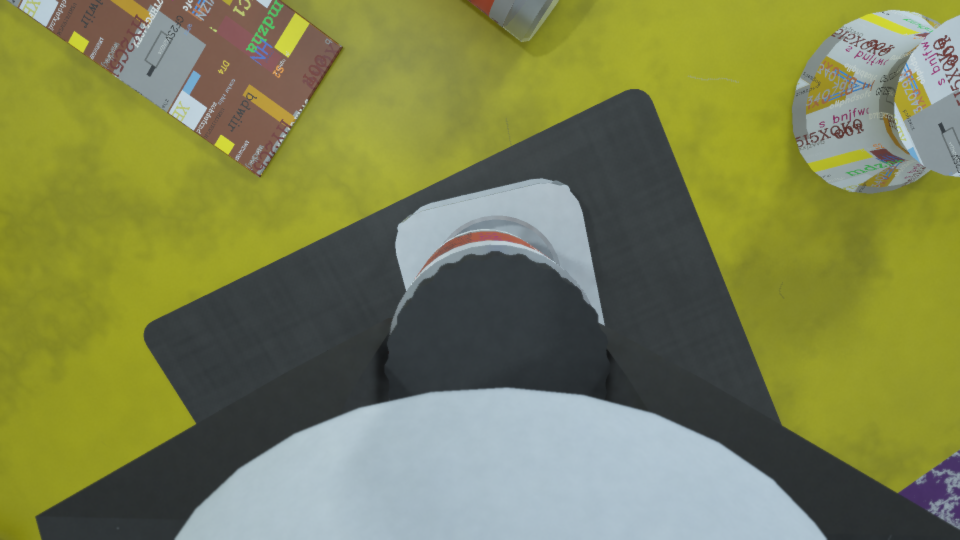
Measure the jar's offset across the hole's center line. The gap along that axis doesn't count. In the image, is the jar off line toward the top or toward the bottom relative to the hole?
Toward the top
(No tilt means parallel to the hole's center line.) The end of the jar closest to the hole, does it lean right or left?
It leans left.
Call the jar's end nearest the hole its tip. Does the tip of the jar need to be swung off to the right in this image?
Yes.
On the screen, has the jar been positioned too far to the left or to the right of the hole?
It has been positioned too far to the left.
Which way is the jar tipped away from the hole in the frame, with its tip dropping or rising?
dropping
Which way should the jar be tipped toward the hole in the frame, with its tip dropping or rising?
rising
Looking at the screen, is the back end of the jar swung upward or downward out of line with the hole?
upward
